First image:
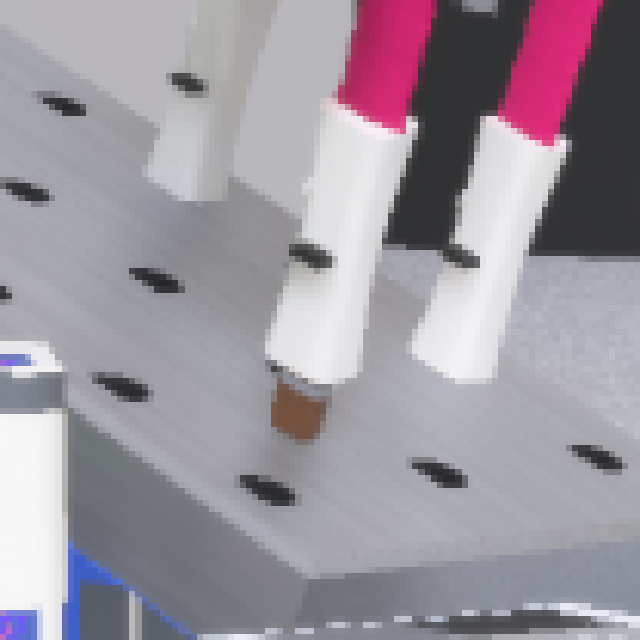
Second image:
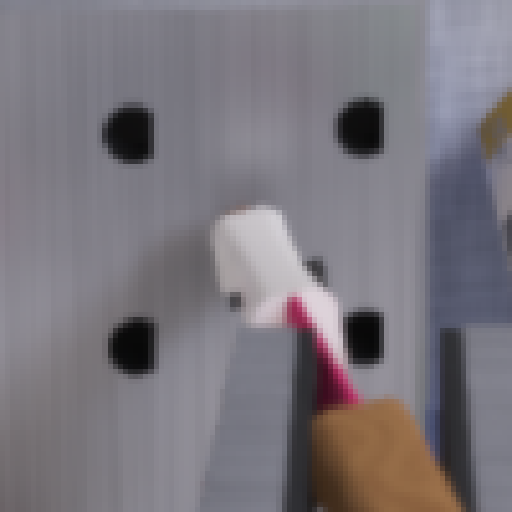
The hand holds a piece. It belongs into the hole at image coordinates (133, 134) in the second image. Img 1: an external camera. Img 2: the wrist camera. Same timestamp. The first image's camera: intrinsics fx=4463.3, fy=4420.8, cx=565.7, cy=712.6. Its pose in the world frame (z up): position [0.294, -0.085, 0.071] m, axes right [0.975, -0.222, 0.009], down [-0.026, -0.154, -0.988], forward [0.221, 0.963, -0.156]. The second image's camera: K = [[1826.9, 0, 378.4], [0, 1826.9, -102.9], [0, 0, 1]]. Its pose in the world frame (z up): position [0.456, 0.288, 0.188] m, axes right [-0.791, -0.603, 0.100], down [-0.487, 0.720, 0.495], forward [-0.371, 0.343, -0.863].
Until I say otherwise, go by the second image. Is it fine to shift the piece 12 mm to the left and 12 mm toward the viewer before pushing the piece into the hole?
No. Swing the piece's rear end 7° to the left, pivoting on its tip. Twist it 8° clockwise, as seen from its rear end. Then make that move, and slide it straight in.

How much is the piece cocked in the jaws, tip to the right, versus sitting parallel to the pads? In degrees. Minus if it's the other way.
-13
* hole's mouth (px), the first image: [437, 473]
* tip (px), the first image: [294, 431]
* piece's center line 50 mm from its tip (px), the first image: [393, 17]
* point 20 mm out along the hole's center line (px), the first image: [490, 311]
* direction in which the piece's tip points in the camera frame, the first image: [-0.24, 0.84, 0.50]
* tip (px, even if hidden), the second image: [239, 231]
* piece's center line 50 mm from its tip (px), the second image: [323, 384]
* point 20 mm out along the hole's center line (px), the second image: [128, 183]
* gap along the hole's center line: 0 mm
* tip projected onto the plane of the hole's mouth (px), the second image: [239, 230]
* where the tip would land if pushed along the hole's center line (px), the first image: [293, 433]

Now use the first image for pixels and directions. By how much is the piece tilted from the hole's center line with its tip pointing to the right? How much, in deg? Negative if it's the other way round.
3

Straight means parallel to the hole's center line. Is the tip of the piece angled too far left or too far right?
Too far right
